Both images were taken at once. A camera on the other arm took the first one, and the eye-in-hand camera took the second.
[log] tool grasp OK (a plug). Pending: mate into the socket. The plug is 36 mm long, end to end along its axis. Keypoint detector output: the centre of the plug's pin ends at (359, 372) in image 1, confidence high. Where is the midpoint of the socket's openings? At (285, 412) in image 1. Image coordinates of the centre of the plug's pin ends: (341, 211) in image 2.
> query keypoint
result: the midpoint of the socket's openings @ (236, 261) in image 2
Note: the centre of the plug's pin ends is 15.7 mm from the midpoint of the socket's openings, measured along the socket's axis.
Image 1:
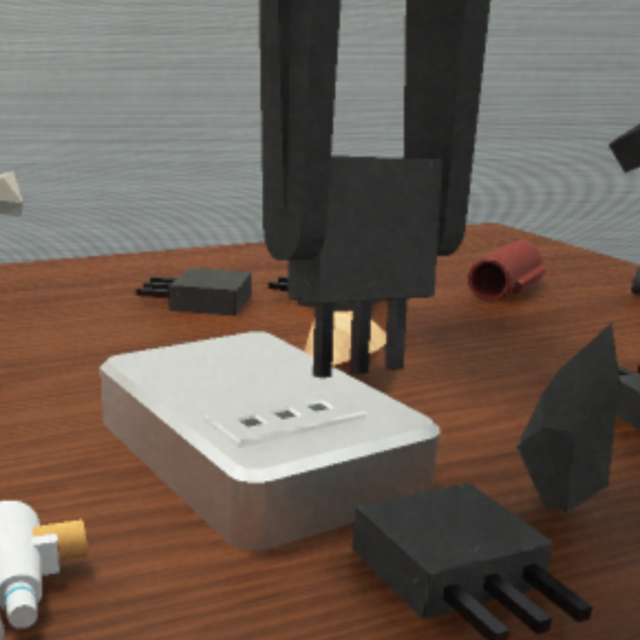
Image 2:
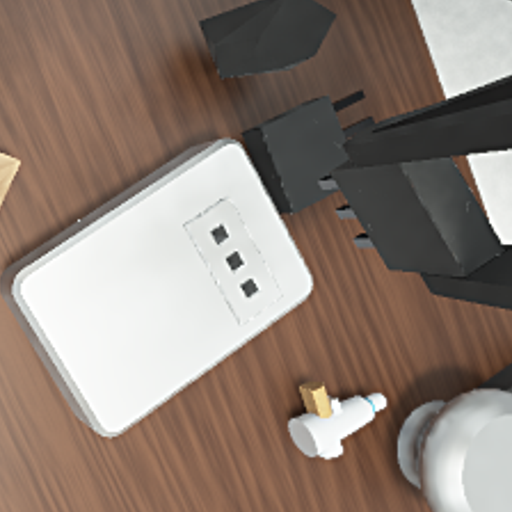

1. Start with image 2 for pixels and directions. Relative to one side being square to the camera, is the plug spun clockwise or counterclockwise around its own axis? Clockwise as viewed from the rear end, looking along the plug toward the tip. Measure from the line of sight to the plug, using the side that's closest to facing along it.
Counterclockwise
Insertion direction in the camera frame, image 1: [-0.01, 0.92, 0.38]
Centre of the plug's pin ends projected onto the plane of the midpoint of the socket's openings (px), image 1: (353, 452)
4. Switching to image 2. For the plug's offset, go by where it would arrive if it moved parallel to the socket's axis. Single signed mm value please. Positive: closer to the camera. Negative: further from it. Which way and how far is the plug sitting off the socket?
-17.5
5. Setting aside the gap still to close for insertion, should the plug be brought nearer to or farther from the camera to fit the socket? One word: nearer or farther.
nearer
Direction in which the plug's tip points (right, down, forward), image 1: [-0.01, 0.98, 0.21]
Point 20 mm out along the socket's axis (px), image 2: (287, 264)
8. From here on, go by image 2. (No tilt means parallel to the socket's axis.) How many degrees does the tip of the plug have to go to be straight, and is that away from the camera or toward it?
10°, toward the camera
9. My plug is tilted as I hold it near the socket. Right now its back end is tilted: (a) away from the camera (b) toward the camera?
b
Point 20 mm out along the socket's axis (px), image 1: (289, 318)
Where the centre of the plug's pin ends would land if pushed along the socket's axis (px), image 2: (297, 214)
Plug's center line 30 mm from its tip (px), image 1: (366, 198)
